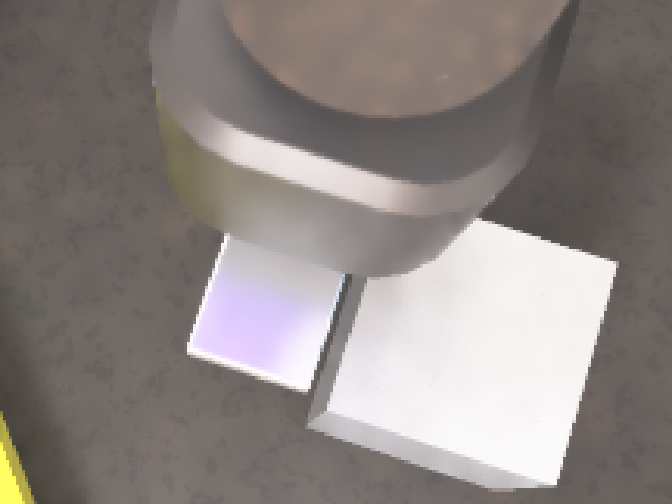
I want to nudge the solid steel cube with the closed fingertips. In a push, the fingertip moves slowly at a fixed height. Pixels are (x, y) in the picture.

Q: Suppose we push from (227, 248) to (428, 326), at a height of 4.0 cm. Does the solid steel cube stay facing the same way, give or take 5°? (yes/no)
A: yes
